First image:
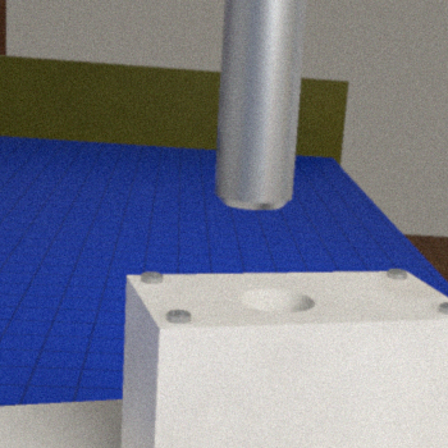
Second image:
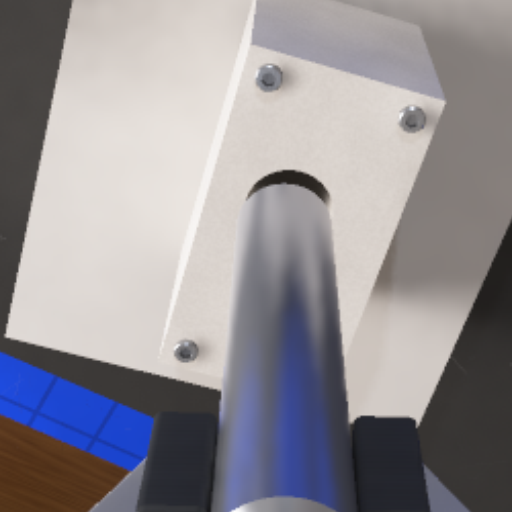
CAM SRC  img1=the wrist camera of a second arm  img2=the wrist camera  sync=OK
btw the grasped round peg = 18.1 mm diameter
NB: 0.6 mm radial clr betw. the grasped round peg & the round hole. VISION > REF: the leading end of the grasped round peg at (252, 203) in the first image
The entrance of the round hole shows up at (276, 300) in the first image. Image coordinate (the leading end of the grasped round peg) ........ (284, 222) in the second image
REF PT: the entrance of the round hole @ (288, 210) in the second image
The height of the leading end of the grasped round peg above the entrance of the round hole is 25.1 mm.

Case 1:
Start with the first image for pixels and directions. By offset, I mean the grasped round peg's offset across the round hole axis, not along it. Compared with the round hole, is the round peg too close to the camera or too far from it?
Too close
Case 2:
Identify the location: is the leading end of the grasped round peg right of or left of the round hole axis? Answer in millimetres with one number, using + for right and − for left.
-7.6
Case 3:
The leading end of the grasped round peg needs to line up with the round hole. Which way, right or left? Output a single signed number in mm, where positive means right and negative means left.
7.6
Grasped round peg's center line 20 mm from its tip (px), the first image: (258, 117)
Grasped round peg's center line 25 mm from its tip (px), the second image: (284, 288)
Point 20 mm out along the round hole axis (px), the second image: (287, 254)
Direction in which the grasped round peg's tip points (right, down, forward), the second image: [0.00, -0.47, 0.88]
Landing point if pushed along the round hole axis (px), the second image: (285, 168)
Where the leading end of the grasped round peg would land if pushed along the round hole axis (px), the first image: (245, 305)
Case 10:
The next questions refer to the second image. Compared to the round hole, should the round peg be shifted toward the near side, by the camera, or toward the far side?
Toward the far side, 9.8 mm.
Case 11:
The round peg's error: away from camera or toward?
Toward the camera.
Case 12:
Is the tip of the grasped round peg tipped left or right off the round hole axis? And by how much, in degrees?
1° left
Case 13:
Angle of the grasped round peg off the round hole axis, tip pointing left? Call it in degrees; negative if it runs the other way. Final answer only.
1
